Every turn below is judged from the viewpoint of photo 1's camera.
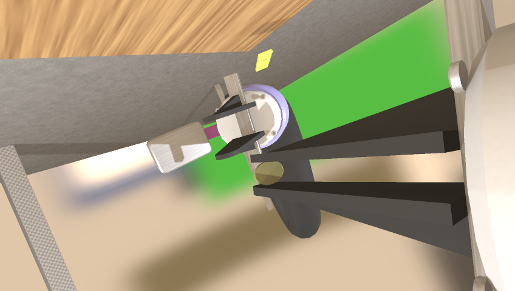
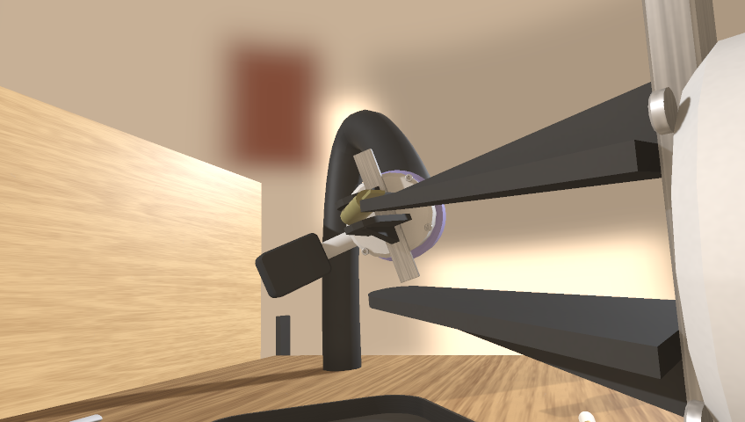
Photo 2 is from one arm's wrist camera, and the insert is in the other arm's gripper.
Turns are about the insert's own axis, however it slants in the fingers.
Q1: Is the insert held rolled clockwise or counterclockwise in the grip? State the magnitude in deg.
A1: counterclockwise, 18°

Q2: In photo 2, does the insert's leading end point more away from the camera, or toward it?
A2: toward

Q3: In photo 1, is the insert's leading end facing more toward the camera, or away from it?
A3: away
